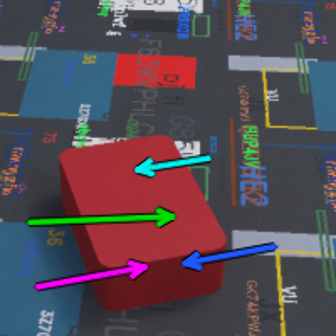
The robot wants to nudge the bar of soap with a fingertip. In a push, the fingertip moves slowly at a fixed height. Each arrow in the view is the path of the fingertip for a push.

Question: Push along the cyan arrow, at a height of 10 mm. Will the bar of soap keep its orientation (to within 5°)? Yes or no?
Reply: No
